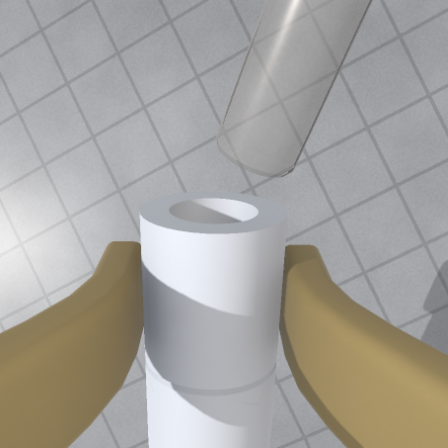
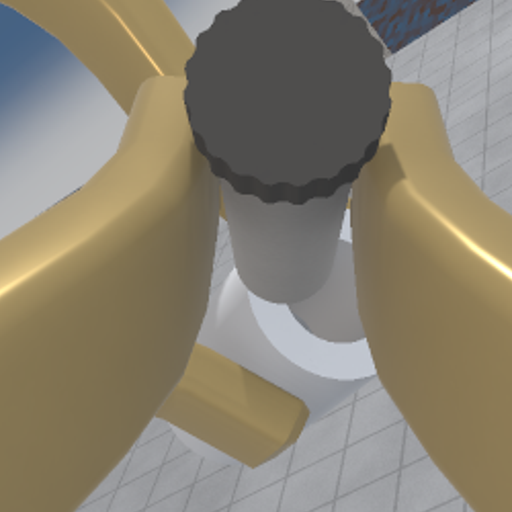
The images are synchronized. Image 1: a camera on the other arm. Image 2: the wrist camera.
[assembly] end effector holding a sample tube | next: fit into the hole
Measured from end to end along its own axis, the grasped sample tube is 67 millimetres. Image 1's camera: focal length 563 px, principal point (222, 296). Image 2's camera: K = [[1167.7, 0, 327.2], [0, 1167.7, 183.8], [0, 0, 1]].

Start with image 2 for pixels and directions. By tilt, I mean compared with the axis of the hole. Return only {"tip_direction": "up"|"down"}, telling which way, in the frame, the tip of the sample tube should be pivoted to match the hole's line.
{"tip_direction": "down"}
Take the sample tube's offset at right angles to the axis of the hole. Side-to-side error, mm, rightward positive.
-12 mm
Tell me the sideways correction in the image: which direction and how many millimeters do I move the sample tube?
Right, 12 mm
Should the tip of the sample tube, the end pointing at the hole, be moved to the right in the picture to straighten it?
No
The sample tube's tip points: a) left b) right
b
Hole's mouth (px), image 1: (213, 210)
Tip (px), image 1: (253, 157)
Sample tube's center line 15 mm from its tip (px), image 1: (291, 66)
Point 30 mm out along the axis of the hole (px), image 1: (217, 34)
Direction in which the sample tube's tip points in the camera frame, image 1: [-0.34, 0.75, 0.57]
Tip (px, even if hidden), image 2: (284, 256)
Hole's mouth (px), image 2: (335, 289)
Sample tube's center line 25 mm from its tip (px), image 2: (285, 211)
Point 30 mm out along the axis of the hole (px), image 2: (420, 206)
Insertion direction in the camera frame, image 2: [-0.36, 0.43, 0.83]
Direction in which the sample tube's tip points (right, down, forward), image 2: [-0.04, 0.26, 0.96]
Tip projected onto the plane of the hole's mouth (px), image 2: (257, 287)
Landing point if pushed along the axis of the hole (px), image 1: (250, 228)
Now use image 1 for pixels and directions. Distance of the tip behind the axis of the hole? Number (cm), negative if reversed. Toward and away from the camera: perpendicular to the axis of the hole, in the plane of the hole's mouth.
-1.0
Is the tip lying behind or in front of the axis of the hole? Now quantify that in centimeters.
In front, 1.0 cm
